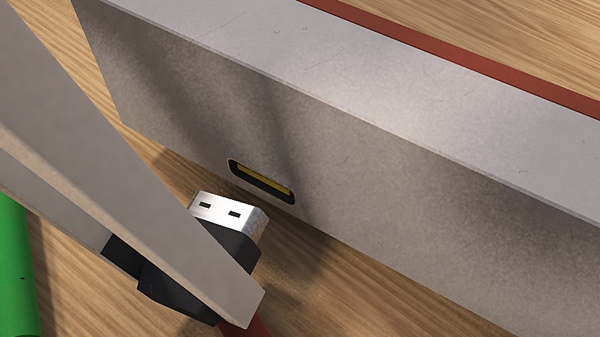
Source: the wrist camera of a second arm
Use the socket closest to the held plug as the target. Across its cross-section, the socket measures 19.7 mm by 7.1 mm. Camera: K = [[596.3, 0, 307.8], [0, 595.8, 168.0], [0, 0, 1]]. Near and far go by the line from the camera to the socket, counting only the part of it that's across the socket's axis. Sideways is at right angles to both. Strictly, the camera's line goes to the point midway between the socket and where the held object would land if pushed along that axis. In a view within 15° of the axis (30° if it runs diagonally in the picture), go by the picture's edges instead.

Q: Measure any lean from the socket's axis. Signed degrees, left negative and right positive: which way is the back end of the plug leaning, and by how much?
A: +10°

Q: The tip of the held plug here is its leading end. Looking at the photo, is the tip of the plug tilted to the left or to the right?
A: To the left.

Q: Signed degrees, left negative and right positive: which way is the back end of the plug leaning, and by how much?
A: +10°

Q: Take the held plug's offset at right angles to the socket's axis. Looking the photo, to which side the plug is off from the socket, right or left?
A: Left

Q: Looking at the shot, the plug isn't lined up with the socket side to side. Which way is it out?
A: Left

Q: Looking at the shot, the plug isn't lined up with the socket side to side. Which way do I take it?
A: Right

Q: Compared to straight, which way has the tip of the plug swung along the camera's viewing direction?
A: Toward the camera

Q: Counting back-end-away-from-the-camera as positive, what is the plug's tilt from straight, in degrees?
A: 5 degrees

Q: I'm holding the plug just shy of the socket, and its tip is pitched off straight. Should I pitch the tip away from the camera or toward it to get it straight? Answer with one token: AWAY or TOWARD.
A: AWAY

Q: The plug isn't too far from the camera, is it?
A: No, it isn't.
